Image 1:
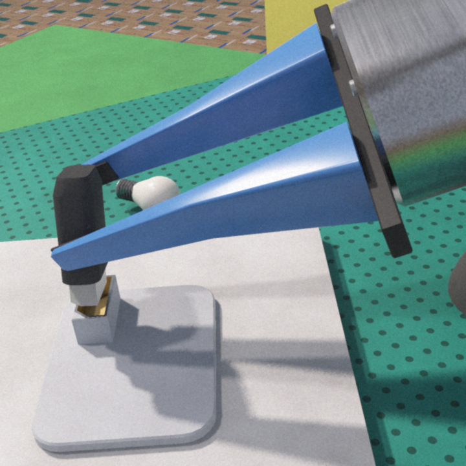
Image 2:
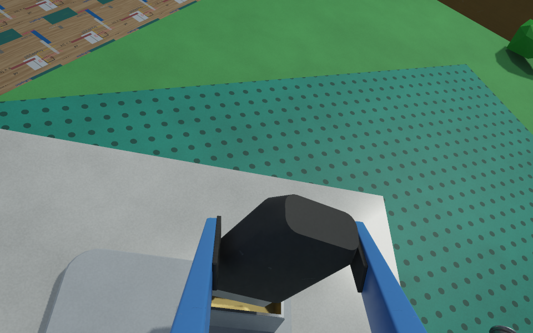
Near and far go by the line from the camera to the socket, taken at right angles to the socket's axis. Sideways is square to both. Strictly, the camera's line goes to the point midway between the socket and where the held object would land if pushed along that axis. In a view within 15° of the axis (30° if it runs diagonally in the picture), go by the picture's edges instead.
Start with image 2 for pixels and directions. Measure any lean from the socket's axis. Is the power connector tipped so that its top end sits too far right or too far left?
right
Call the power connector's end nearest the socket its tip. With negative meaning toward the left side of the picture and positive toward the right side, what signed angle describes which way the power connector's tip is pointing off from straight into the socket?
-16.4°
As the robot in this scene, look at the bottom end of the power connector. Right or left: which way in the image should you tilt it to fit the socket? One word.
right
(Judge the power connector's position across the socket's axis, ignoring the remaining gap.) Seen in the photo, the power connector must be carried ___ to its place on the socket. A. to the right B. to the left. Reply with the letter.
A
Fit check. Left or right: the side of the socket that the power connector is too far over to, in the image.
Left
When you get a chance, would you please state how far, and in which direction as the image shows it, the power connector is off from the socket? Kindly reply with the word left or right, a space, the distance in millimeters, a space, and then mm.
left 5.8 mm
